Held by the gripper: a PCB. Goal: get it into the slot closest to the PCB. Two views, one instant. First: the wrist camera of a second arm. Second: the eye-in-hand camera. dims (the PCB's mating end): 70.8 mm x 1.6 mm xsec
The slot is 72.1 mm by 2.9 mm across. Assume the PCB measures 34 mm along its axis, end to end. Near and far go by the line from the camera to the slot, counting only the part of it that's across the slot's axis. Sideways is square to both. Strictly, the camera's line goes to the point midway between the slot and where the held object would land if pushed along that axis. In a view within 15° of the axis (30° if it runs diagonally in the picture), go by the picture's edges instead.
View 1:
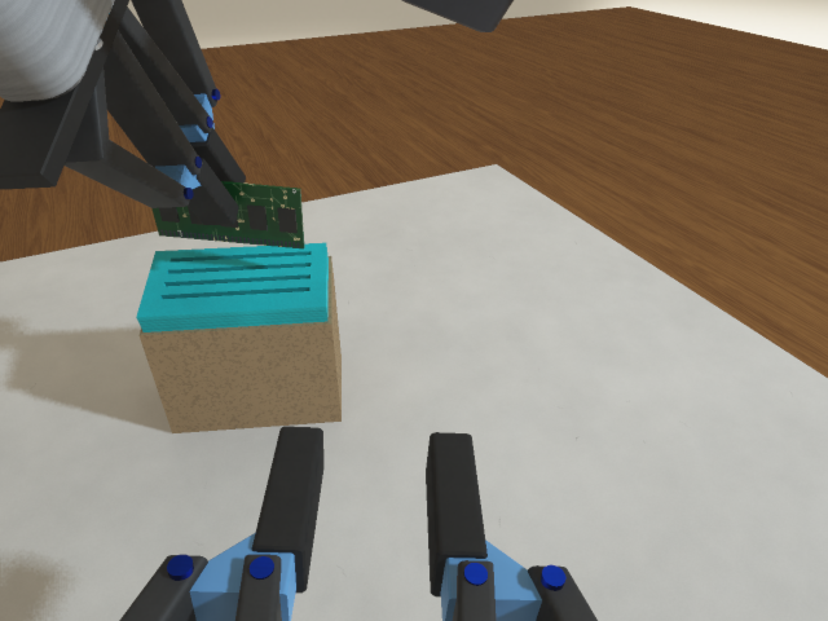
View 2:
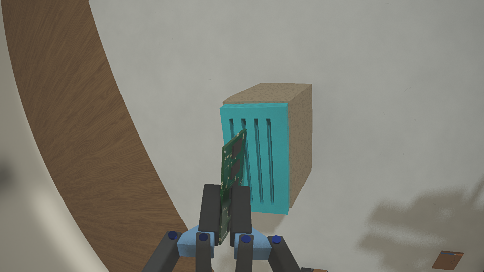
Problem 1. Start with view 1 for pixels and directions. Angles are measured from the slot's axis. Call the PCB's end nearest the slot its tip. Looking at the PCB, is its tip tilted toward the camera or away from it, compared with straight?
toward
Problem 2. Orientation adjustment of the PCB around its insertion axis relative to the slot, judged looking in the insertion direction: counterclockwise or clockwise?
counterclockwise
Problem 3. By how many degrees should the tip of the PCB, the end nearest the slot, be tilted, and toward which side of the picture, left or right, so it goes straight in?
4.2° to the right
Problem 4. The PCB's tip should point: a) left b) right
b
